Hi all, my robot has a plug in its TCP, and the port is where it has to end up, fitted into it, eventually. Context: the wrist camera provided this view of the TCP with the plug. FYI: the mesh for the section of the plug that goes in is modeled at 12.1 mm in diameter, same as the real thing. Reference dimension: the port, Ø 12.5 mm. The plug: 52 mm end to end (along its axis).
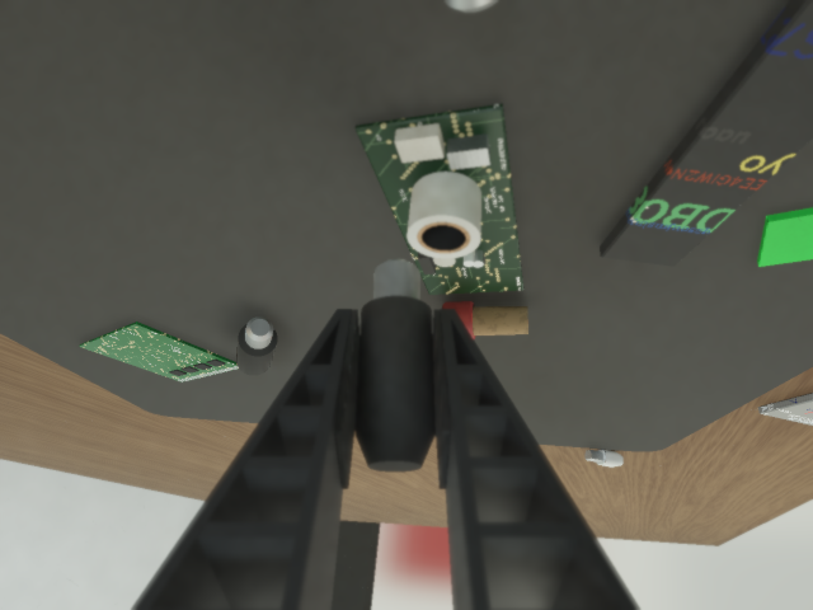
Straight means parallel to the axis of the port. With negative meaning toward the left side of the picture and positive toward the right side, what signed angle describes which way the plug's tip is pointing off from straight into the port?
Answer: -5°
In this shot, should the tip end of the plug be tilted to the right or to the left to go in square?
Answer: It should be tilted to the right.
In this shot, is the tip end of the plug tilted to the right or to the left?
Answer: It's tilted to the left.
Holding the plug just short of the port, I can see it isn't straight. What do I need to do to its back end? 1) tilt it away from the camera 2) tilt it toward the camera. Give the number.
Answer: 1
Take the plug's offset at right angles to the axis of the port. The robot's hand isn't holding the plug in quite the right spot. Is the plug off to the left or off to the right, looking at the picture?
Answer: It's off to the left.
